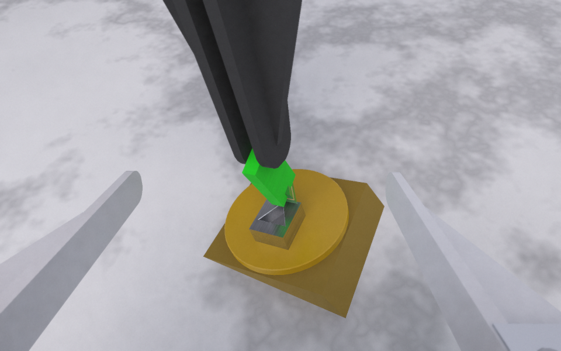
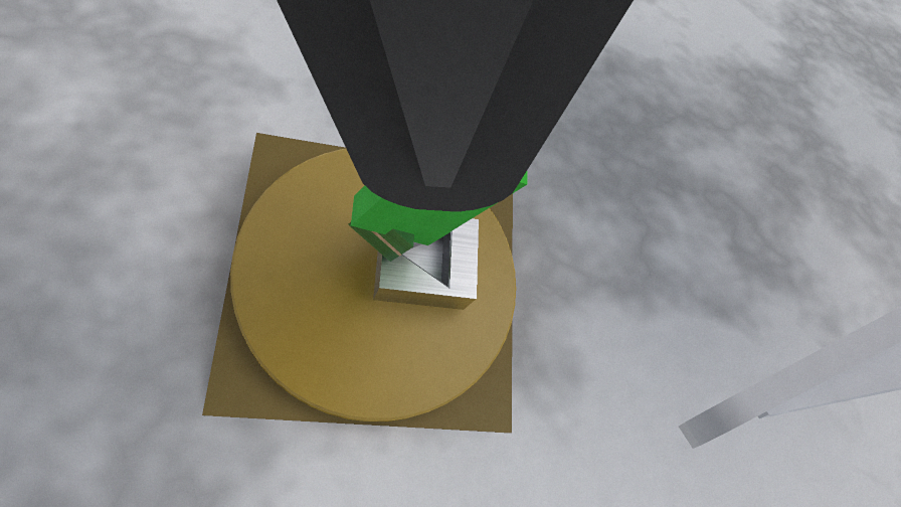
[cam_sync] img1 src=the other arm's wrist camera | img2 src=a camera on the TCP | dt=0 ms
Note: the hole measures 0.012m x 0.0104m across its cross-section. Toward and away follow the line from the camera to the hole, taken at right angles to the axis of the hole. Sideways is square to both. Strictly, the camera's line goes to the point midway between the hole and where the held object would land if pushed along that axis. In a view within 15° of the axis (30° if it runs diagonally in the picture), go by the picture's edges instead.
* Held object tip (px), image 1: (289, 195)
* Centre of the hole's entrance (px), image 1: (275, 215)
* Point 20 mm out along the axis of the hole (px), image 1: (260, 181)
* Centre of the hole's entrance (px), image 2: (431, 252)
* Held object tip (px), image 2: (377, 232)
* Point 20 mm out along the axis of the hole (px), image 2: (461, 207)
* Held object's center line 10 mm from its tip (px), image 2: (402, 212)
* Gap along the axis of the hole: 1.2 mm
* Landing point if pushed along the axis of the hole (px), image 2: (376, 235)
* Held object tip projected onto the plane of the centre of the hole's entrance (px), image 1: (289, 197)
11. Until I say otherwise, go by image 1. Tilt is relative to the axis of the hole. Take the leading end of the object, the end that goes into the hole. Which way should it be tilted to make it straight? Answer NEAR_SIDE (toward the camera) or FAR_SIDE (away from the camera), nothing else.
NEAR_SIDE
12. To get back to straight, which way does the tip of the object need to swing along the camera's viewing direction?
Toward the camera
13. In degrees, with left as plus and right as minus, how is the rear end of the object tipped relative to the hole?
+10.6°
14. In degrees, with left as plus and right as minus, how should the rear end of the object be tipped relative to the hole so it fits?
-10.6°
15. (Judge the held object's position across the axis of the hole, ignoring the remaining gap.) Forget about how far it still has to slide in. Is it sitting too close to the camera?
No
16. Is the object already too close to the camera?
No
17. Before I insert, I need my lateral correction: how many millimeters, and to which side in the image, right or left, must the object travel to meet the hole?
8.1 mm, left
